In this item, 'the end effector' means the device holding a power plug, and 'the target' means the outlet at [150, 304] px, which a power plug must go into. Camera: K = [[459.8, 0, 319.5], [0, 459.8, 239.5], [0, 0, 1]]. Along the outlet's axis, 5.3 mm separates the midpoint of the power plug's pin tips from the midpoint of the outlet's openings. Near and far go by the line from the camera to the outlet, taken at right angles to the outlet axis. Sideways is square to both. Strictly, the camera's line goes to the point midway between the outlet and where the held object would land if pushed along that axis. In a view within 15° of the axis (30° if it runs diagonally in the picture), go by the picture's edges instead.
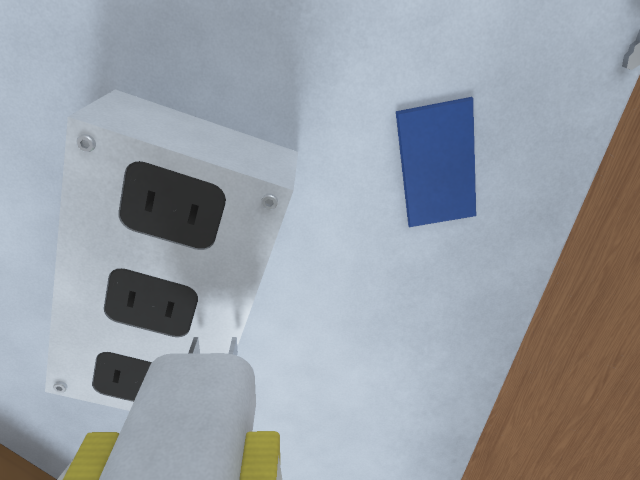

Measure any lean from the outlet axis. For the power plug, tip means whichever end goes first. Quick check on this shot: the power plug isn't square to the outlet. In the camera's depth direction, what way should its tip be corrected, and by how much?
Toward the camera, 4.6°
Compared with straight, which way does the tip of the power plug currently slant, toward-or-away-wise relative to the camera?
Away from the camera
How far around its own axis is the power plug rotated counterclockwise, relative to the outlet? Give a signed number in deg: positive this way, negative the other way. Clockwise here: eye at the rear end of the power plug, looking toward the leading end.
+18.5
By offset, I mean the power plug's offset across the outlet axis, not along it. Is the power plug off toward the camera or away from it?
away
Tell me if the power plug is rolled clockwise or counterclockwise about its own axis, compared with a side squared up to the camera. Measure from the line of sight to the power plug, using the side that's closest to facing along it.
Counterclockwise
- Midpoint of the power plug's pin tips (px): (216, 343)
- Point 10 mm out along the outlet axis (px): (140, 324)
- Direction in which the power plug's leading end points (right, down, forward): [-0.03, -0.44, 0.90]
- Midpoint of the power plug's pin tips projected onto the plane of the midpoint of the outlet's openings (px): (219, 333)
